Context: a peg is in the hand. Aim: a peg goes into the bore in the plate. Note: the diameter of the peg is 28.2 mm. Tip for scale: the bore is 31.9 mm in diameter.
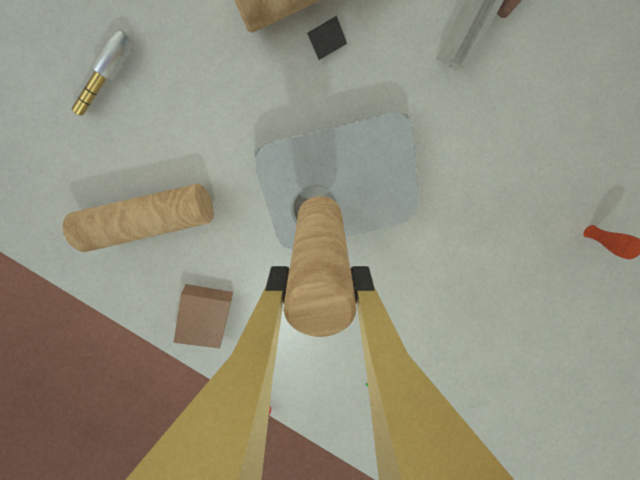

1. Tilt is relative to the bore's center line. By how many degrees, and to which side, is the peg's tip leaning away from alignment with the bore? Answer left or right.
9 degrees, right

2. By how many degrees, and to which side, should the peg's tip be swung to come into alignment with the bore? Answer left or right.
9 degrees, left

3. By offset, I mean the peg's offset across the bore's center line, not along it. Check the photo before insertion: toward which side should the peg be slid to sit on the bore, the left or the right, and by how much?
The left, 1.3 mm

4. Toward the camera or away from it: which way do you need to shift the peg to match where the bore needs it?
Away
